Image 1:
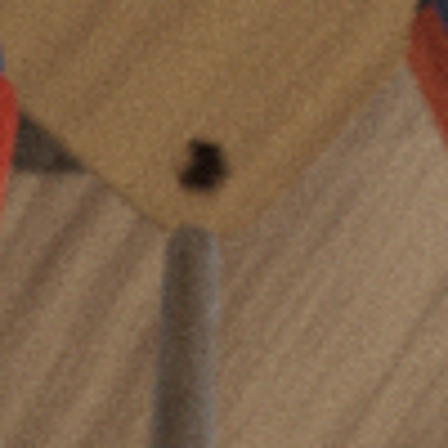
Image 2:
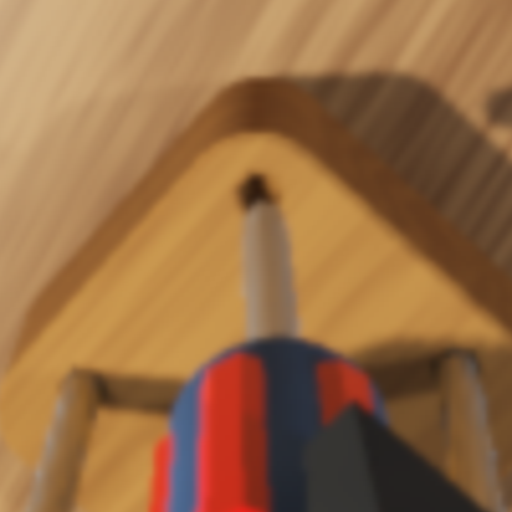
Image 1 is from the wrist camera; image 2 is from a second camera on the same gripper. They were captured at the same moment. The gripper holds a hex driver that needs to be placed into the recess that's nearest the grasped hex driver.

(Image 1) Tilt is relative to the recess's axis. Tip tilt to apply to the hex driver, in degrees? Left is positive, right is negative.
+2°
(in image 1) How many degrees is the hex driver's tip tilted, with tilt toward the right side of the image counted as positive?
2°
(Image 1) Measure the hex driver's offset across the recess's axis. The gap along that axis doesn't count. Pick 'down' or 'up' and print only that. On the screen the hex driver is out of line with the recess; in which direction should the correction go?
up
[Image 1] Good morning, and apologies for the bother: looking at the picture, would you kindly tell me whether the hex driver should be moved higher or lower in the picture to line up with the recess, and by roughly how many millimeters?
Higher, by 3 mm
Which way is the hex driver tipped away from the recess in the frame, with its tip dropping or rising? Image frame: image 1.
rising
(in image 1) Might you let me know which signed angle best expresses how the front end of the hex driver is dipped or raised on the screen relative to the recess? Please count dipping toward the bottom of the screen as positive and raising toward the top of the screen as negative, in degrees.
-2°
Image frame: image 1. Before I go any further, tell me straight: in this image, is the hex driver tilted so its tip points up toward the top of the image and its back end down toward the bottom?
Yes
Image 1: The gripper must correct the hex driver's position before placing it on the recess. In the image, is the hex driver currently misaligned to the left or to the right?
To the left
